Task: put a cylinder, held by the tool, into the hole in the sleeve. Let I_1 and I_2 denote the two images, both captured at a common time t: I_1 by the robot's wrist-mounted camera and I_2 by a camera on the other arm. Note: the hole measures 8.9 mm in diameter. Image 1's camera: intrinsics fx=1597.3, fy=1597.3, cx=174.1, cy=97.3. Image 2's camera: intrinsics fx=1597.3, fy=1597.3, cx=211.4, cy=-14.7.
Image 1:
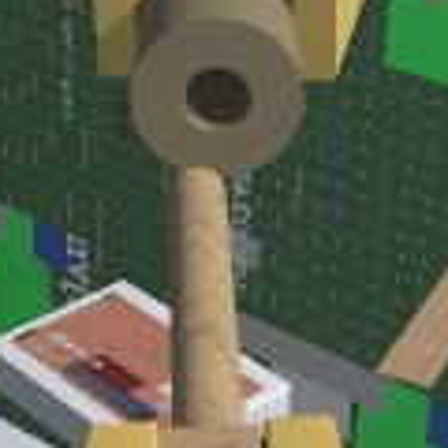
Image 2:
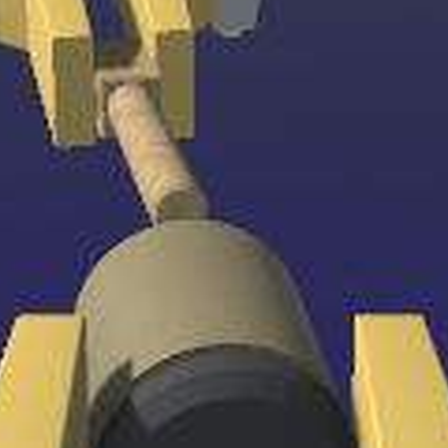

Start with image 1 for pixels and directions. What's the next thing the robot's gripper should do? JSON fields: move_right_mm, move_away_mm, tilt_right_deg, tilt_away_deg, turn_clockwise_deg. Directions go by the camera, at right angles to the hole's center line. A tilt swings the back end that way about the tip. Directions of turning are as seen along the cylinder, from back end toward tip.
{"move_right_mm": 2.5, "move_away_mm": -0.2, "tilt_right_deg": -2, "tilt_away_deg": -5, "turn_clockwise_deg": 0}
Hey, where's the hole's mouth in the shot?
(217, 99)
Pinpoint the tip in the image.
(196, 190)
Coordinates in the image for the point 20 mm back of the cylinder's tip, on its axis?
(201, 288)
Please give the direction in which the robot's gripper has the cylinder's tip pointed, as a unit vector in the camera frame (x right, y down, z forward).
[-0.02, -0.48, 0.88]
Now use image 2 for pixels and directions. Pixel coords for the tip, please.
(180, 213)
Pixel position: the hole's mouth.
(187, 324)
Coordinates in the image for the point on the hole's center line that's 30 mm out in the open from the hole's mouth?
(156, 202)
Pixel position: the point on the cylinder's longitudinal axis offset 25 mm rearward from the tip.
(151, 151)
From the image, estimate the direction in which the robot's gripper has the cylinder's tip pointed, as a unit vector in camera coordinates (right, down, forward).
[0.17, 0.19, -0.97]
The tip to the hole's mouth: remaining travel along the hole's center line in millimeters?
26.8 mm
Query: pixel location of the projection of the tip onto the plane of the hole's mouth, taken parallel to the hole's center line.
(211, 323)
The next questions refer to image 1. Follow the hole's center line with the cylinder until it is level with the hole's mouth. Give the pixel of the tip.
(198, 100)
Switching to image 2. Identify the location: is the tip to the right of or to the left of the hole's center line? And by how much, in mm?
2.4 mm right
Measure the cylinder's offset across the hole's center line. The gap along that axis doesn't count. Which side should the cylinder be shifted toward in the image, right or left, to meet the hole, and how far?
Left, 2.4 mm
